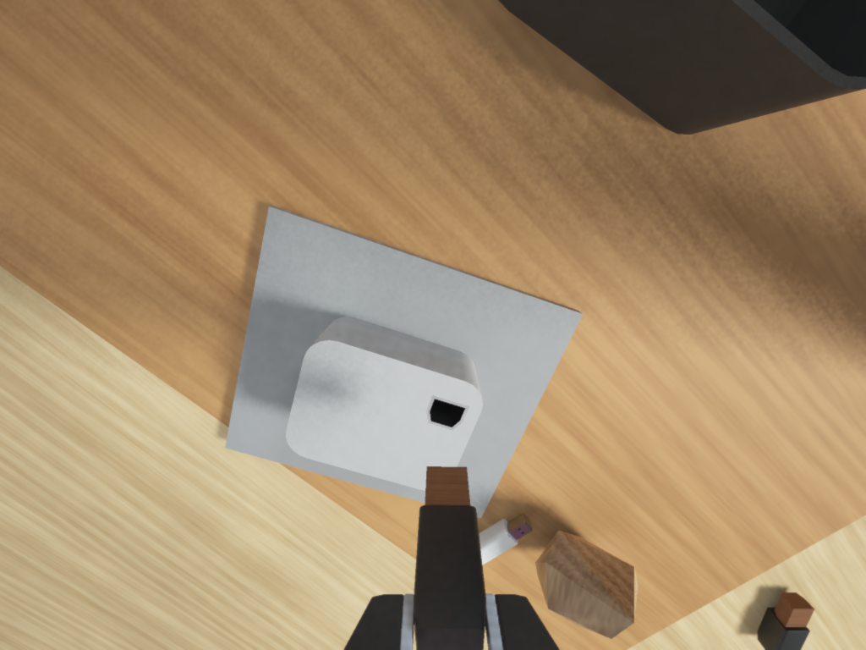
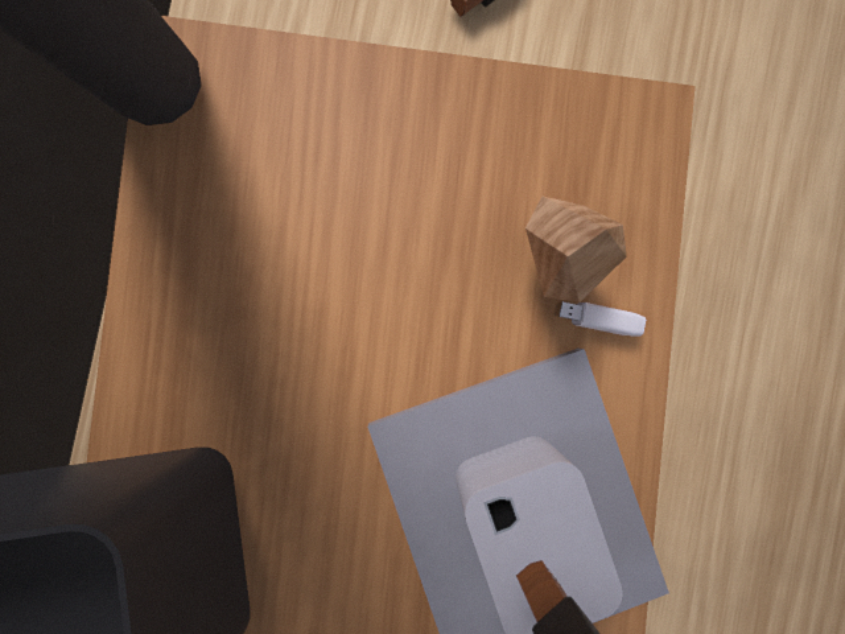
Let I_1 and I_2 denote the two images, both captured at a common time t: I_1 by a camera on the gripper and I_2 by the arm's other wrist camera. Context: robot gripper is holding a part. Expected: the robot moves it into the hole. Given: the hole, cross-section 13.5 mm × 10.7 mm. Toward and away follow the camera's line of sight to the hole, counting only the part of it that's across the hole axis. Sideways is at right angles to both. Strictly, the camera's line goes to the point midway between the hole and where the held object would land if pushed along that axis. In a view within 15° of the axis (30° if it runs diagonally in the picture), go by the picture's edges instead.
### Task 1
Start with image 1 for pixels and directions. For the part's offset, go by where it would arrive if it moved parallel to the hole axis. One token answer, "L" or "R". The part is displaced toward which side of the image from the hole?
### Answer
L
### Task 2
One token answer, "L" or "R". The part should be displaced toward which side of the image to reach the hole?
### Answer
R
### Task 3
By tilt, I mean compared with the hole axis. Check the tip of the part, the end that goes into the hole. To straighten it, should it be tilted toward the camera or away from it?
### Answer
Away from it
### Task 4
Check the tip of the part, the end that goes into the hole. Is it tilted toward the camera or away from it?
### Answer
Toward the camera
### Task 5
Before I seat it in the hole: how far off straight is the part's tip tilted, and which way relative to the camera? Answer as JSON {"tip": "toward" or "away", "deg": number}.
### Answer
{"tip": "toward", "deg": 2}
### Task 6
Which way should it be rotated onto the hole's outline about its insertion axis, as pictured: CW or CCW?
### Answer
CW
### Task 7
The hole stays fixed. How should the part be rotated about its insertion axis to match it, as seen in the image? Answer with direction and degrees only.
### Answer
clockwise 19 degrees
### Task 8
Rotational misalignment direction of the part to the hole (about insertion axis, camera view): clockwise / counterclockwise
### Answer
counterclockwise
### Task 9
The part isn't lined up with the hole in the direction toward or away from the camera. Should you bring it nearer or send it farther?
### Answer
Nearer
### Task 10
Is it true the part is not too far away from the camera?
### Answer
No
